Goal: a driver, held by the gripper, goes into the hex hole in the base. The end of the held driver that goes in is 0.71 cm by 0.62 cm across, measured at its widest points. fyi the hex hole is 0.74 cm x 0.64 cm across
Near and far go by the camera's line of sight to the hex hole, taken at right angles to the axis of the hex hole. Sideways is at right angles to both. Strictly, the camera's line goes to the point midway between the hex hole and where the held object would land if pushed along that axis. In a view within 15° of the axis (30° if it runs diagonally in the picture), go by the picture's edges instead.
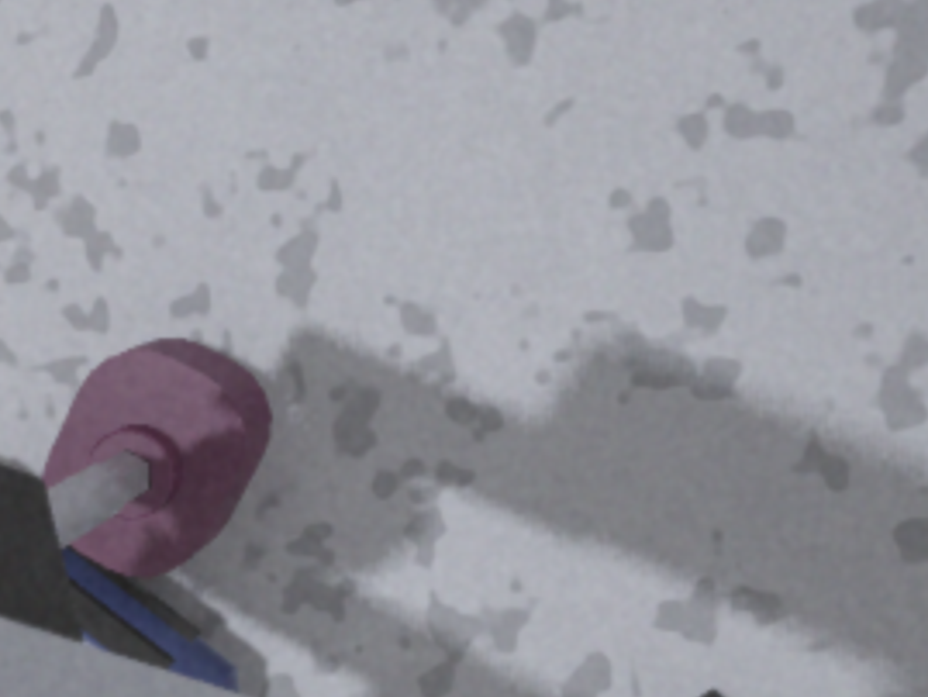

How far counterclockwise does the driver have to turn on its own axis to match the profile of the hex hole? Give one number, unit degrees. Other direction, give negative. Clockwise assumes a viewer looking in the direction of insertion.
0
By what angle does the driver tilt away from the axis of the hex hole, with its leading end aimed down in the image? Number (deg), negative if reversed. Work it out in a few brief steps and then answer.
Leading end at (127, 475)
20 mm back along its center line: (74, 507)
If it were straight, that would be at (75, 507)
The difference has a component of 0.3 px up in the image
At about 7.9 px/mm, that's 0.3 / 7.9 = 0.0 mm
Its back end leans asin(0.0 / 20) = 0° that way
Final answer: 0
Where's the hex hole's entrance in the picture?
(128, 475)
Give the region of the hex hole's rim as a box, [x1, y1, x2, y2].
[105, 450, 151, 500]
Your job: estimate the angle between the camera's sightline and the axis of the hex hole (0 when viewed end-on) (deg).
22°
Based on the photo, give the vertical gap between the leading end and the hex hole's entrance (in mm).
0.2 mm
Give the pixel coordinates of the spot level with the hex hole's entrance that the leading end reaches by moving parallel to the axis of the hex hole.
(127, 475)
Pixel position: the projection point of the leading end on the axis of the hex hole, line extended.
(127, 475)
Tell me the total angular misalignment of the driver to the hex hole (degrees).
0°
